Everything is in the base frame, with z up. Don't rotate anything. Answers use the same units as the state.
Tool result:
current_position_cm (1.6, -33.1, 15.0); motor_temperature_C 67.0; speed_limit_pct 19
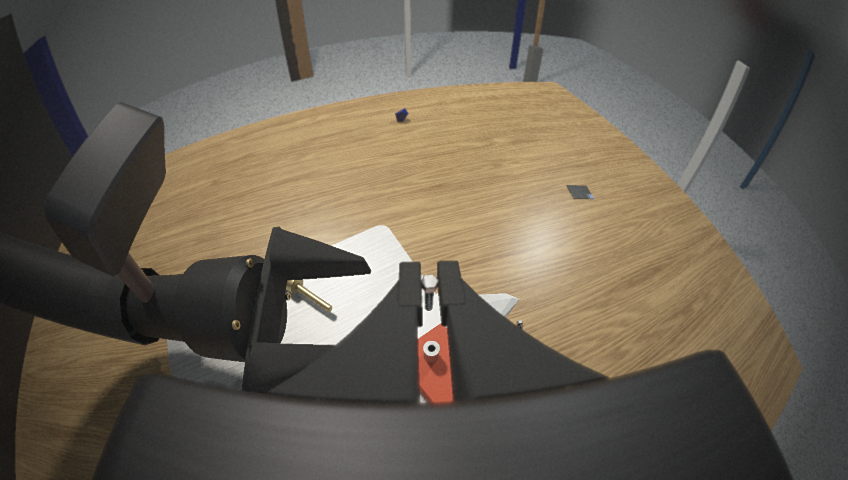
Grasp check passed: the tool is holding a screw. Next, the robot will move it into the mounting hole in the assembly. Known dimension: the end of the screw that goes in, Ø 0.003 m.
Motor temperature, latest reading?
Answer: 67.0 C

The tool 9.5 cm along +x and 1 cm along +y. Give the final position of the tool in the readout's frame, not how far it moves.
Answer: (11.1, -32.1, 15.0)
